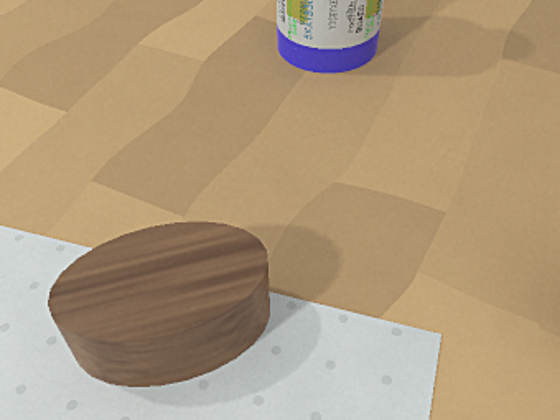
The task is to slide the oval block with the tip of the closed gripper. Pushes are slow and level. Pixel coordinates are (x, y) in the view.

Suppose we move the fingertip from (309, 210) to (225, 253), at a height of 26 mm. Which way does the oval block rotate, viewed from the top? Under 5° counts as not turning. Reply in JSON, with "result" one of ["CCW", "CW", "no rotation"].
{"result": "no rotation"}

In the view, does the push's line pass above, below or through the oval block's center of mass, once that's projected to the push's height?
Through it

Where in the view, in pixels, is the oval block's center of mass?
(168, 302)

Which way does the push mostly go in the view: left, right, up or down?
left
